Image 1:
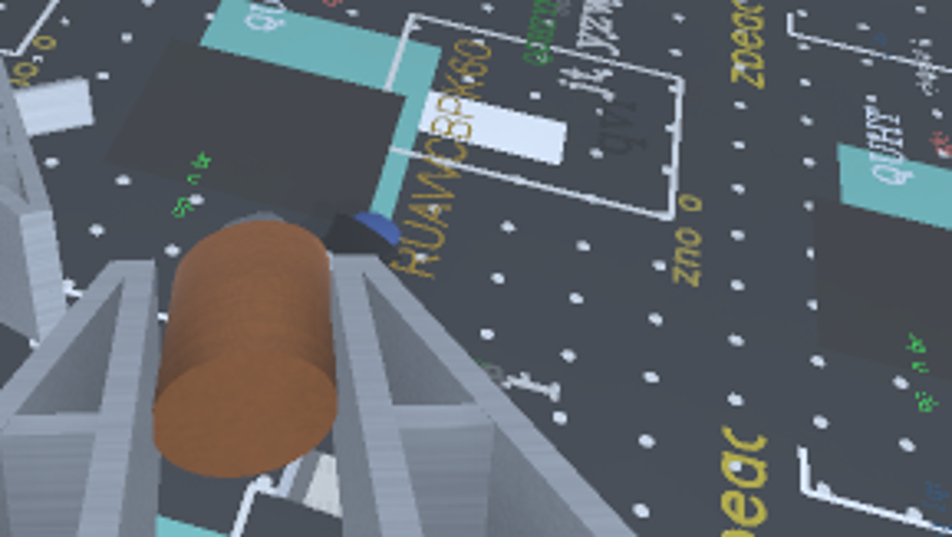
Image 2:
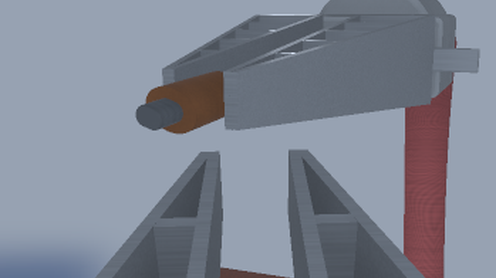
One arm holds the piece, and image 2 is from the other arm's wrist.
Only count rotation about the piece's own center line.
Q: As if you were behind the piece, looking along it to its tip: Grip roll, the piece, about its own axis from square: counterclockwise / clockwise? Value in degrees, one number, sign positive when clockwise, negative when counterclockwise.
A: -18
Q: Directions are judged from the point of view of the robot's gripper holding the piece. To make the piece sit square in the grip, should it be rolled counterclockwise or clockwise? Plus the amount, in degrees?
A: Clockwise, 18°
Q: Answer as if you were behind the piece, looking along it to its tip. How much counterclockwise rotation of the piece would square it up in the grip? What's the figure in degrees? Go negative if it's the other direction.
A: -18
